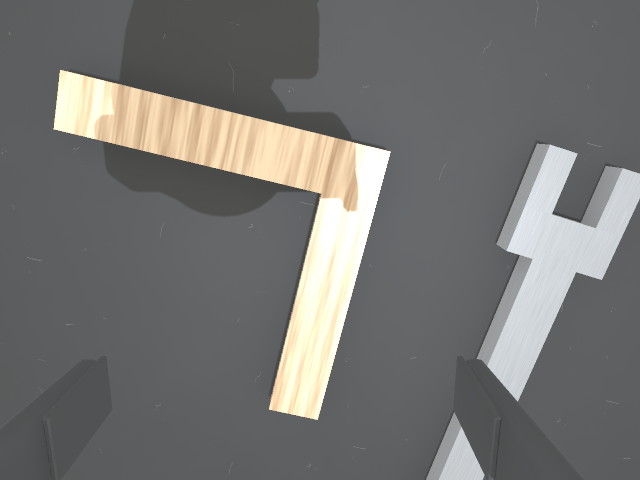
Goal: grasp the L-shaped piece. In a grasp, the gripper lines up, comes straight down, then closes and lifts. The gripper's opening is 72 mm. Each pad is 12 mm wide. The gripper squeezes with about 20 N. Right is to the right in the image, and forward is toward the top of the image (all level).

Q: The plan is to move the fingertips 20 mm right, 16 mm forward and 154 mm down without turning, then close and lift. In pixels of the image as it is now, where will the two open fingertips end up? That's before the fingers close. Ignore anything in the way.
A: [273, 198] and [412, 198]

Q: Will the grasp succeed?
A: Yes.
